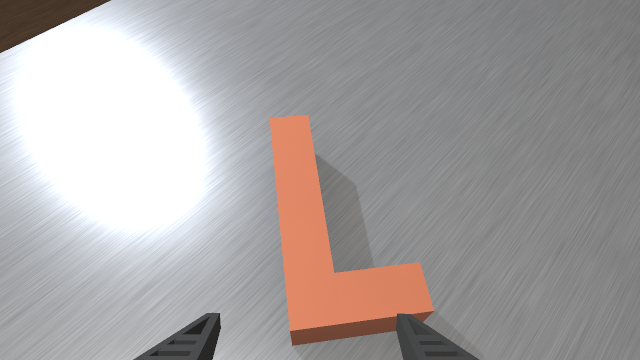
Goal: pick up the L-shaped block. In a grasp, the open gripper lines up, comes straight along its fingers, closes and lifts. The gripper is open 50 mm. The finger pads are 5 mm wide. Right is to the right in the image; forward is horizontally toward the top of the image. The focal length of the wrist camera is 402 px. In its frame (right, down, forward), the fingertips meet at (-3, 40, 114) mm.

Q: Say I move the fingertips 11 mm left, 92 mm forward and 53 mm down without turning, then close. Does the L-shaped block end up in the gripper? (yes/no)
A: no

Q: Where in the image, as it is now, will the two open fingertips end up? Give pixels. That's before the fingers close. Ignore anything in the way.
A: (241, 163) and (337, 164)

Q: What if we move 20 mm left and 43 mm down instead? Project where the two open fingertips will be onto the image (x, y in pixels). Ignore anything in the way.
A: (187, 349) and (321, 349)

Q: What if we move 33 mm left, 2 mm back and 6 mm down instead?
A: (108, 330) and (280, 331)
